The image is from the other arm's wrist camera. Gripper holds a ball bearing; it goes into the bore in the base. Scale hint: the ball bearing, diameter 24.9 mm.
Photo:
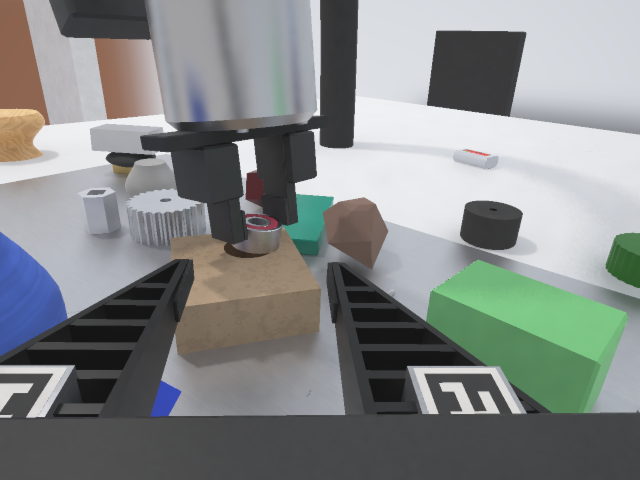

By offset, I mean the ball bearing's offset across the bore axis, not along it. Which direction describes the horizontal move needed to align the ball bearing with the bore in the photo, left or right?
Left
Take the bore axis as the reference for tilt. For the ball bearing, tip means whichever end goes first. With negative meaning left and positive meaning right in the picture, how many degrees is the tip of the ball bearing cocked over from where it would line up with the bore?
-7°
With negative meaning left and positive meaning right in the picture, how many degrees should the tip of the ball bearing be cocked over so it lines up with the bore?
7°
